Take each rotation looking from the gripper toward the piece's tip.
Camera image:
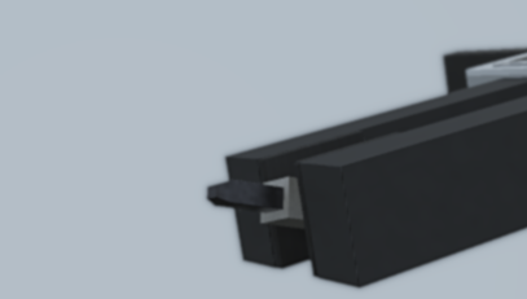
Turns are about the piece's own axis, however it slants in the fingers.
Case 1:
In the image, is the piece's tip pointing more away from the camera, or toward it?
toward
